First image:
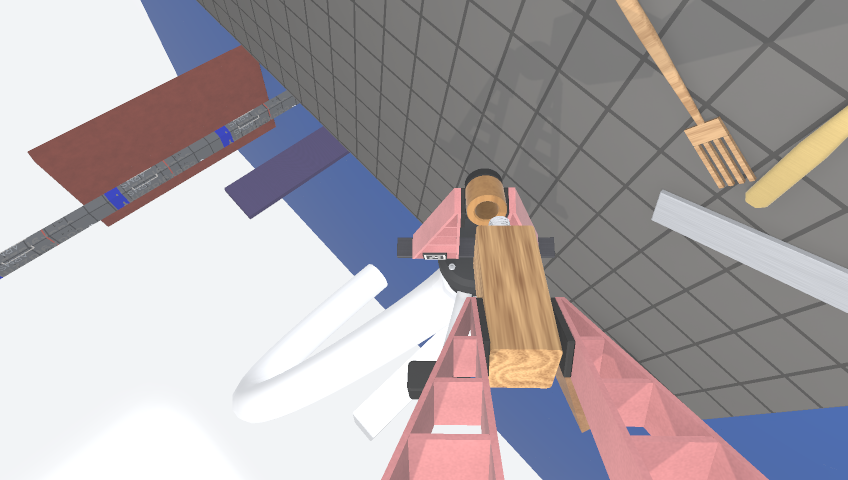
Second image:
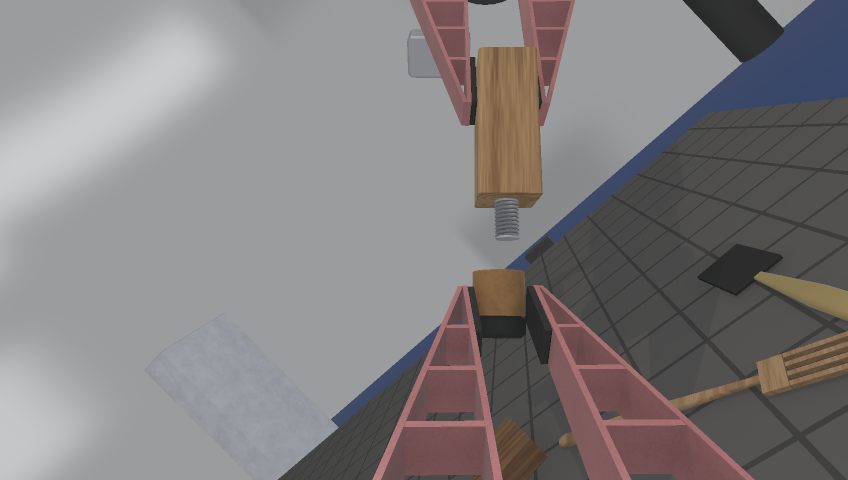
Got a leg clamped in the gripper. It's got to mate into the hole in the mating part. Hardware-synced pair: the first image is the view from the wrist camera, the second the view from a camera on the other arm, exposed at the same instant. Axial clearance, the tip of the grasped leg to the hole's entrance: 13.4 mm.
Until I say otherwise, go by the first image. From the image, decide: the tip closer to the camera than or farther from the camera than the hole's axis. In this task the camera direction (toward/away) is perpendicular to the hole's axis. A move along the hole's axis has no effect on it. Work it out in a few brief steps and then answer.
The first image: tip at [498, 223], hole at [487, 211]
The second image: tip at [507, 239], hole at [498, 271]
Let g be the gap along the axis, d the offset away from the first image's camera, and s the offset to the right in the first image
s ≈ 4.8 mm
In the first image it looks 6.2 mm out along the axis: 0.63 g + 0.78 d - 0.01 s = 6.2
In the second image it looks 12.9 mm out along the axis: 0.99 g + 0.1 d - 0.03 s = 12.9
Solving: g = 13.5 mm, d = -2.9 mm
So: closer
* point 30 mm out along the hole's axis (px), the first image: [492, 254]
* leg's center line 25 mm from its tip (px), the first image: [505, 261]
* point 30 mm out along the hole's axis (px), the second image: [497, 196]
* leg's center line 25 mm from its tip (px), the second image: [506, 178]
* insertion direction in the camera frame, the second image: [-0.02, 0.98, -0.18]
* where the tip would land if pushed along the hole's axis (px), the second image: [507, 272]
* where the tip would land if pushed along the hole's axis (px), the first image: [496, 205]
